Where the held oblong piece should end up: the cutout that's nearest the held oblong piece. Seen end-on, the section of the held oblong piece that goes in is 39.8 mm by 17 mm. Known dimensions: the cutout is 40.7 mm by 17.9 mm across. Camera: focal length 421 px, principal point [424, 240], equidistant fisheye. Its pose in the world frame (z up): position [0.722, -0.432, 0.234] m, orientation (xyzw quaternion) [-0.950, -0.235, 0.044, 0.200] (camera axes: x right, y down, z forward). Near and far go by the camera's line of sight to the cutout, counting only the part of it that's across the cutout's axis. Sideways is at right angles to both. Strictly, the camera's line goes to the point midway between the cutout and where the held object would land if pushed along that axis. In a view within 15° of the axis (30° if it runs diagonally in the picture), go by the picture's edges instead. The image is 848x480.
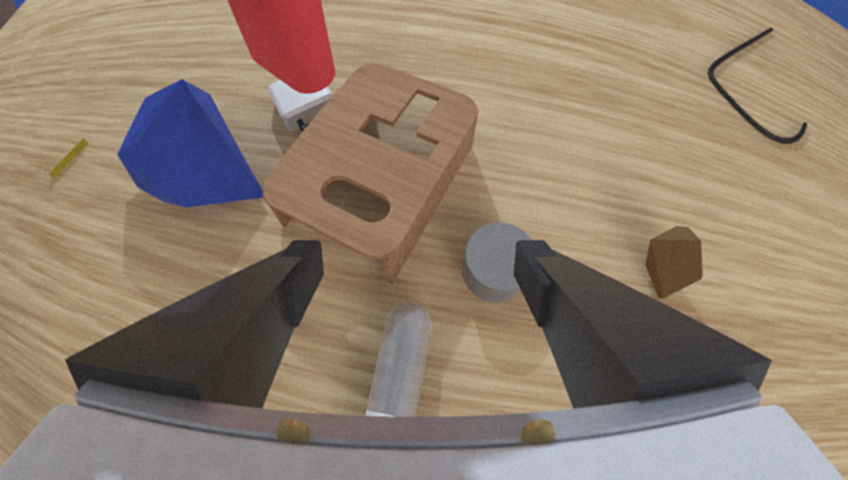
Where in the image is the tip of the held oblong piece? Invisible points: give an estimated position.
[291, 63]
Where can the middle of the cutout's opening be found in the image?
[354, 198]
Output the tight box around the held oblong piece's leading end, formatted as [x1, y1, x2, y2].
[255, 37, 332, 92]
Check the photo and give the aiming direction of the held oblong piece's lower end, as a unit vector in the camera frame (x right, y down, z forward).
[-0.04, 0.30, 0.95]
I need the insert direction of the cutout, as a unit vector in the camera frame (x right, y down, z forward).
[-0.01, 0.40, 0.92]
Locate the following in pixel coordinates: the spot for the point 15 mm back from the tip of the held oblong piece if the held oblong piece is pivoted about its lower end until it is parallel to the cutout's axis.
[282, 32]
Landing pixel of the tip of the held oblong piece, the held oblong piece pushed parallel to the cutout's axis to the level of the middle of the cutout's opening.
[332, 185]
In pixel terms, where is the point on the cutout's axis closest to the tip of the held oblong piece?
[322, 75]
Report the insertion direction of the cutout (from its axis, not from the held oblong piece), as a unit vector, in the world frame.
[0.00, 0.00, -1.00]
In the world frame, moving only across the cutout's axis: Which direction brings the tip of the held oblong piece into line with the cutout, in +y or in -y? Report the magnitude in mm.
0.8 mm -y
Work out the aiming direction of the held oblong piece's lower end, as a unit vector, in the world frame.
[-0.08, 0.08, -0.99]
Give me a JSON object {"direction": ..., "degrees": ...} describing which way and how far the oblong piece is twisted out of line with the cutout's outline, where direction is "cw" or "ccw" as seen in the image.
{"direction": "cw", "degrees": 12}
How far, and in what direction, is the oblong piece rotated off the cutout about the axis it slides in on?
12 degrees clockwise
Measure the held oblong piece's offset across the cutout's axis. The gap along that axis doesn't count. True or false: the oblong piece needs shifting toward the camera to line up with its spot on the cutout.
True
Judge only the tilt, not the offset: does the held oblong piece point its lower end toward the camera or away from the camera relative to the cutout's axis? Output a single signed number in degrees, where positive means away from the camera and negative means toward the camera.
+7
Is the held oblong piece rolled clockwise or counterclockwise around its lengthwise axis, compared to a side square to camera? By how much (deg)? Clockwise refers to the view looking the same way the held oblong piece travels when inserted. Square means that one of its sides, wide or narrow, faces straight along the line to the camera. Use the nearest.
27° counterclockwise
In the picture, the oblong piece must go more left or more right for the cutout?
More right
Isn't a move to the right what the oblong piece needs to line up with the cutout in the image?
Yes
